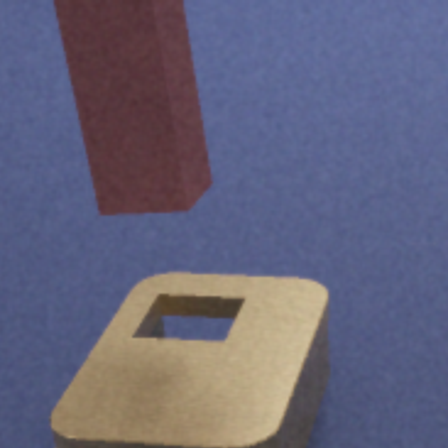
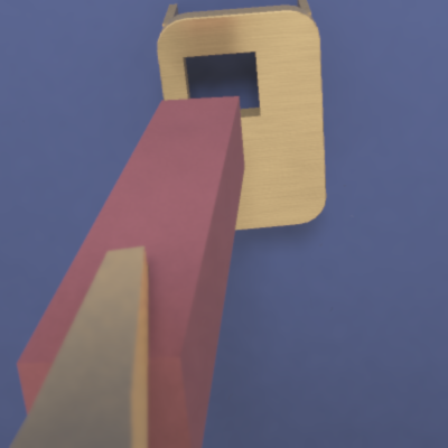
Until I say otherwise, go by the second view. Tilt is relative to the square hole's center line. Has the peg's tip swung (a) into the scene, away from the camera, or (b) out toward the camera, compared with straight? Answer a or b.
a
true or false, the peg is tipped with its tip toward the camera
false
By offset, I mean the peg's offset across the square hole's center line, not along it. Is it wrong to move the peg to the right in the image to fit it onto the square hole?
No
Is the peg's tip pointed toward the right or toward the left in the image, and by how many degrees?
Toward the right, 5°
